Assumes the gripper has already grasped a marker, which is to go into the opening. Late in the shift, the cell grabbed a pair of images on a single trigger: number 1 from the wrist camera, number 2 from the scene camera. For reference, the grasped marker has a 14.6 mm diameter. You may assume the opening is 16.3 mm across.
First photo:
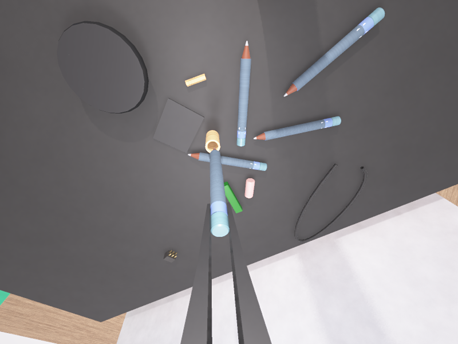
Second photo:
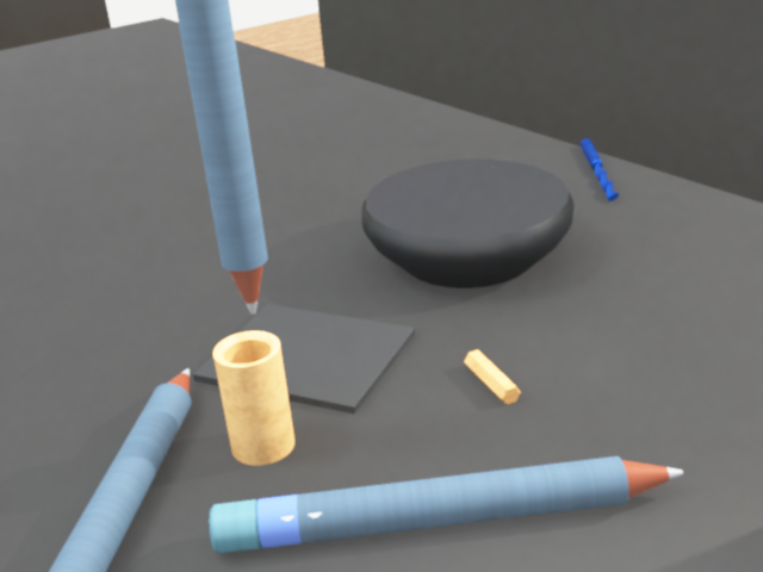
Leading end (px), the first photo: (214, 148)
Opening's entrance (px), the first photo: (212, 146)
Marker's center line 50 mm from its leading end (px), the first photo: (215, 166)
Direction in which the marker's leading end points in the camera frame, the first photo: [-0.10, -0.55, 0.83]
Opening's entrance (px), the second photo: (246, 348)
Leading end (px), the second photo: (253, 313)
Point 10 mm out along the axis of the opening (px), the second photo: (242, 323)
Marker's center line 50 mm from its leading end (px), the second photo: (229, 170)
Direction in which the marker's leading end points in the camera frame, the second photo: [0.07, 0.87, 0.48]
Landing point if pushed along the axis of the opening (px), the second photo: (259, 351)
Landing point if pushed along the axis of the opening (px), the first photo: (214, 144)
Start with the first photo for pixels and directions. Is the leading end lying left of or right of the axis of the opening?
Right
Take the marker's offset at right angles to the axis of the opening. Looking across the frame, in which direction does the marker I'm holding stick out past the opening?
To the right.
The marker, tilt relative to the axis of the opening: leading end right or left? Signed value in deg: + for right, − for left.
-1
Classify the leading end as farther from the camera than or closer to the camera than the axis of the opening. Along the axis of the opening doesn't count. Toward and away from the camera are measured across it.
Closer
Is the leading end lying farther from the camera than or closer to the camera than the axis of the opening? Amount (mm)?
Closer, 4.5 mm
